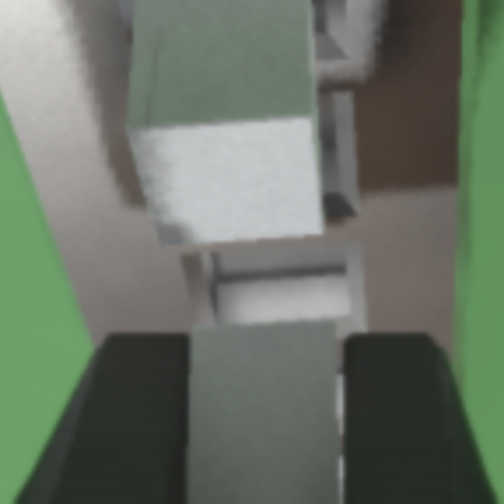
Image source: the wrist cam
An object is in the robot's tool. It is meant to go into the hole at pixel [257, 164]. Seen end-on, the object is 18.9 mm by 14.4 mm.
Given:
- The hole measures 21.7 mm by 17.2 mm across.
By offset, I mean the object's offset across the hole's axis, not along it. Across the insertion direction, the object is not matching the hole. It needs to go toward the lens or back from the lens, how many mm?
Toward the lens, 12 mm.
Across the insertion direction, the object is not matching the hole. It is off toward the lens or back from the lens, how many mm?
Back from the lens, 12 mm.
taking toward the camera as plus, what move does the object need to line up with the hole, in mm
+12 mm
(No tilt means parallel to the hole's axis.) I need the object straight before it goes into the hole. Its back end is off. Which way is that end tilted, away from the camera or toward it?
Away from the camera.
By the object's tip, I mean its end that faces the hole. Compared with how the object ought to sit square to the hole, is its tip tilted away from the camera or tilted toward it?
Toward it
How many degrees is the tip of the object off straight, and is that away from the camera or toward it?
15°, toward the camera
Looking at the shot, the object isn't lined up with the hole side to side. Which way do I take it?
Left
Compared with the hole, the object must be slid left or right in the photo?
Left
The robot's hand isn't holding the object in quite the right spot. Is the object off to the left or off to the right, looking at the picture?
It's off to the right.
